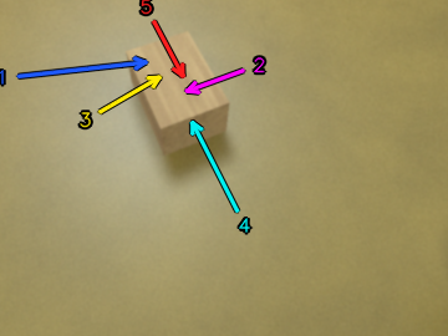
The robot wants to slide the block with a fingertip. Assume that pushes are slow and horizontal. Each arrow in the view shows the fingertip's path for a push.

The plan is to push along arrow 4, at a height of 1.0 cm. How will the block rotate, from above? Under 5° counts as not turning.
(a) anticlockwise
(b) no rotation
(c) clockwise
b
